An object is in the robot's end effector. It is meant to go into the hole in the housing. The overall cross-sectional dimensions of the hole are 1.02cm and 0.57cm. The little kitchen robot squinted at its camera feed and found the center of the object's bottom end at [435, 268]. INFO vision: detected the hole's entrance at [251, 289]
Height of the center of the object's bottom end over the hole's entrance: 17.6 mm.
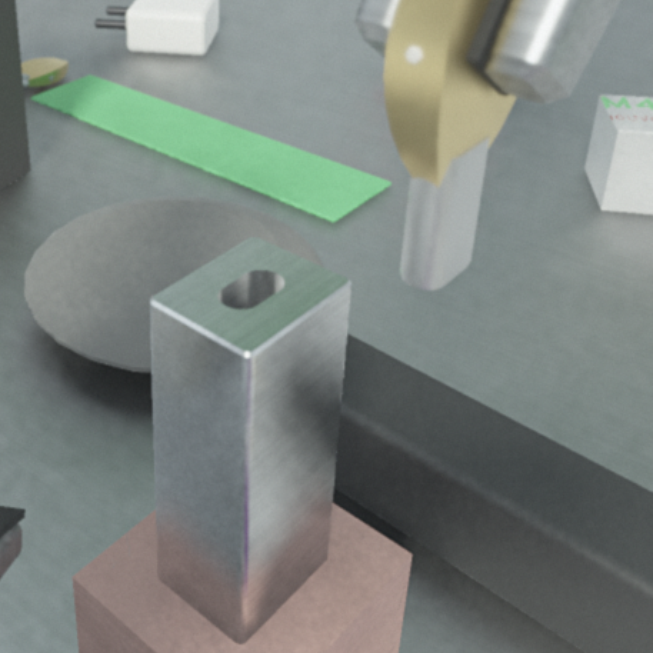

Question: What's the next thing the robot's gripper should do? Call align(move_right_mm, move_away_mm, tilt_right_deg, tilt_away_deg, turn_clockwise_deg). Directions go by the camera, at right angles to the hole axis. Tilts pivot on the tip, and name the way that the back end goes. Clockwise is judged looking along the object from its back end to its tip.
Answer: align(-20.0, 18.5, 0, 0, 0)

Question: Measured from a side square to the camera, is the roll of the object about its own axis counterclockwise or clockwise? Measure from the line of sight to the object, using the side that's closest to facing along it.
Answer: Clockwise
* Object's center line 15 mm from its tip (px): [453, 132]
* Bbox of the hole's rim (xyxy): [217, 269, 284, 309]
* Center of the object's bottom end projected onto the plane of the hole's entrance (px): [417, 405]
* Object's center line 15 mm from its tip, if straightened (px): [453, 132]
